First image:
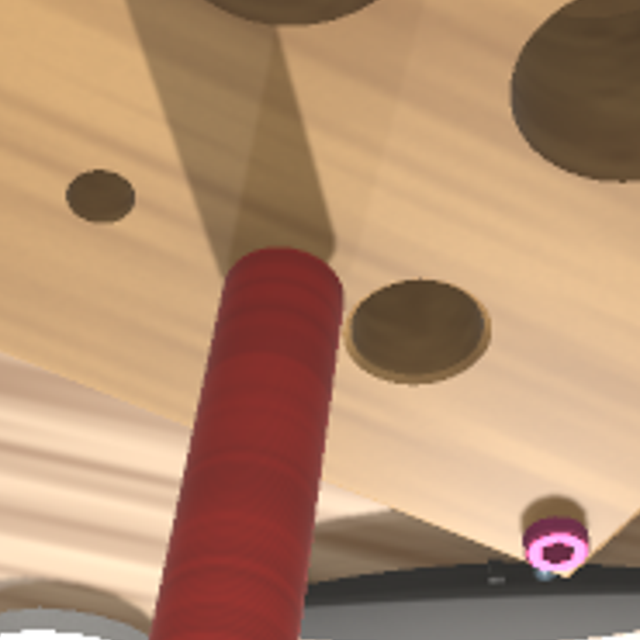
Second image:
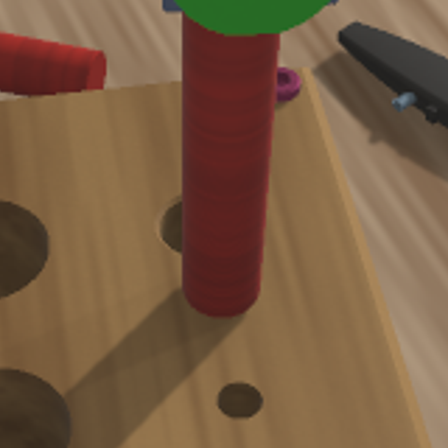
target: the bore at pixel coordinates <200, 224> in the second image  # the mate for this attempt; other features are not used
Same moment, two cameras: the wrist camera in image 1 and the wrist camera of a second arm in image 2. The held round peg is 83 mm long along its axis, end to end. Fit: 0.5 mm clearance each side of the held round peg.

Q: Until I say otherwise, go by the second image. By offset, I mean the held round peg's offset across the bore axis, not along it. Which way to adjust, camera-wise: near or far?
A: Far.
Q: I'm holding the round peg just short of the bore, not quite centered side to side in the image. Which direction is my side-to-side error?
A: Rightward.
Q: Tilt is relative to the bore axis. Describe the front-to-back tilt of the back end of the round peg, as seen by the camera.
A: Leaning toward the camera
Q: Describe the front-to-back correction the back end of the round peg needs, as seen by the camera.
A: Leaning away from the camera
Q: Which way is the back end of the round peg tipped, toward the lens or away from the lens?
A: Toward the lens
